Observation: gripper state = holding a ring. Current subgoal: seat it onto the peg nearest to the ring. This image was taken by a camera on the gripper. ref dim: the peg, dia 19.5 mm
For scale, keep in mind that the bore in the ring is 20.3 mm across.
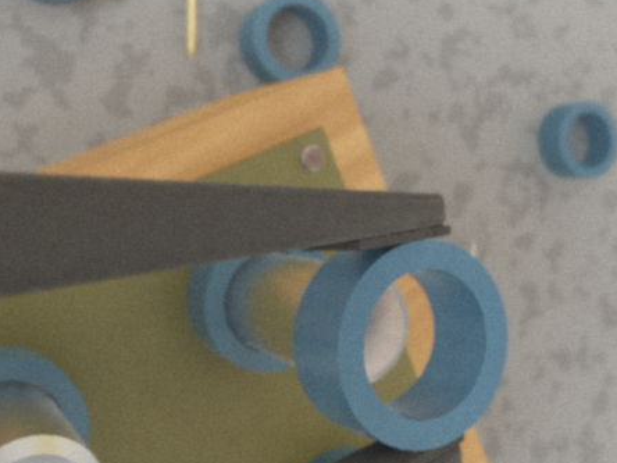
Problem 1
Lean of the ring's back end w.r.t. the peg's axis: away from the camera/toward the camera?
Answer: away

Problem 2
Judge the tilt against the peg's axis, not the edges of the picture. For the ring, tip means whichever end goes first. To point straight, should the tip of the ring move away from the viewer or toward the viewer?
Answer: away

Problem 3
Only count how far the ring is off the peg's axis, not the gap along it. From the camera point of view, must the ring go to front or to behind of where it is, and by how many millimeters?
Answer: To behind, 4.4 mm

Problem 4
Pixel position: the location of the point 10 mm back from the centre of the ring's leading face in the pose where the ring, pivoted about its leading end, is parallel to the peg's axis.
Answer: (412, 344)

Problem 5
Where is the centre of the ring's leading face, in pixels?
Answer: (377, 334)

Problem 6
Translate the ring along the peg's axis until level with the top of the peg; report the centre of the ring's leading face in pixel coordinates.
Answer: (339, 322)

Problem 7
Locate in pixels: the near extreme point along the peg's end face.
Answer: (321, 316)

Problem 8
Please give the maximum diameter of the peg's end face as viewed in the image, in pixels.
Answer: 97

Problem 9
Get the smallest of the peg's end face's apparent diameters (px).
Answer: 83

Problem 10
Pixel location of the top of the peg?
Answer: (362, 329)

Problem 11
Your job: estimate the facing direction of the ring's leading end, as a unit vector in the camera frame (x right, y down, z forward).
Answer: [-0.55, 0.04, 0.83]

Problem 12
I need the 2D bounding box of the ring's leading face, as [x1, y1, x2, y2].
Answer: [291, 238, 454, 431]

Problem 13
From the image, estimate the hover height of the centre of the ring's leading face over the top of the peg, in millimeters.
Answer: 13.0

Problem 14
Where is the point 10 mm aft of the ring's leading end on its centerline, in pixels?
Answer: (416, 341)
